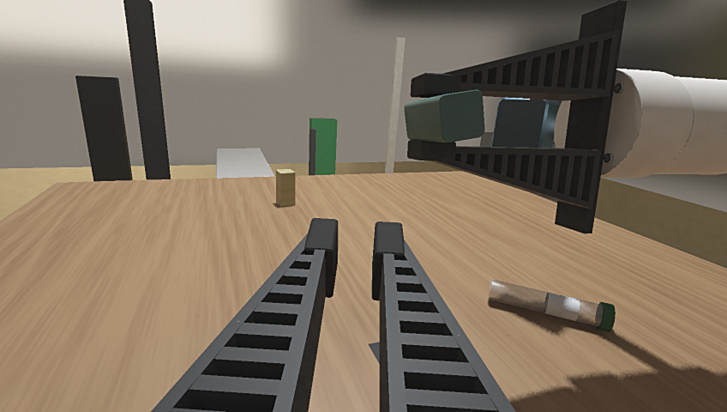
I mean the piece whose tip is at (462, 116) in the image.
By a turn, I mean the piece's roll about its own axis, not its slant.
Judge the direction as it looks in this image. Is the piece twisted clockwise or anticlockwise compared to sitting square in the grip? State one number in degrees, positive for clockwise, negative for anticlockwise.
-10
